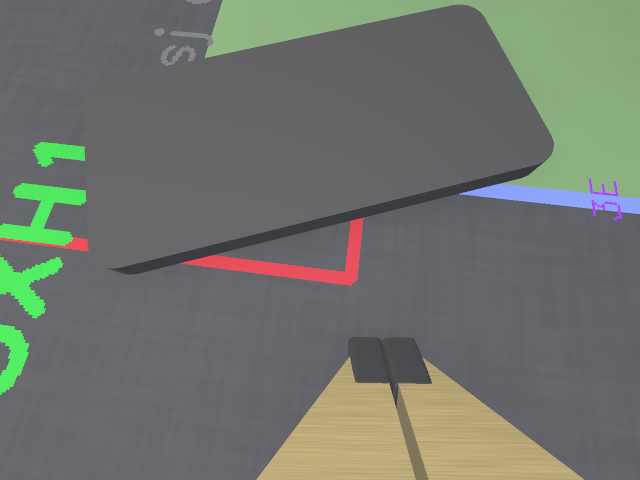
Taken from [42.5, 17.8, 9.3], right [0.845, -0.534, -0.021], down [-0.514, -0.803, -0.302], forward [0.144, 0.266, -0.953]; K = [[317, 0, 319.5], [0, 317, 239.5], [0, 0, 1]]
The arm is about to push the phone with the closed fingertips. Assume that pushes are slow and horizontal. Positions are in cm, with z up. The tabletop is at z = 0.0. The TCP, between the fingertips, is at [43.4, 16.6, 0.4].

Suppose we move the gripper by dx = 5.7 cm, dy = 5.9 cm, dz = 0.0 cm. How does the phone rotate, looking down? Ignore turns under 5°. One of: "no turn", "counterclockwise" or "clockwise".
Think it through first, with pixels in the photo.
The push goes from [380, 358] to [416, 103].
In the photo, it goes mostly up.
The center of mass is at [309, 127].
The push's line passes right of the center of mass.
Pushing up, right of the center of mass, turns it counterclockwise.
Answer: counterclockwise

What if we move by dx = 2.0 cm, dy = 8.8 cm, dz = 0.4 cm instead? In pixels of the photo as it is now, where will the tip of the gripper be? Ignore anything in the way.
[277, 85]

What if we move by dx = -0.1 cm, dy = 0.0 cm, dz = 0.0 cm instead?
[376, 361]

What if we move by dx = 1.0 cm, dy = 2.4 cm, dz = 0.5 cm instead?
[362, 258]
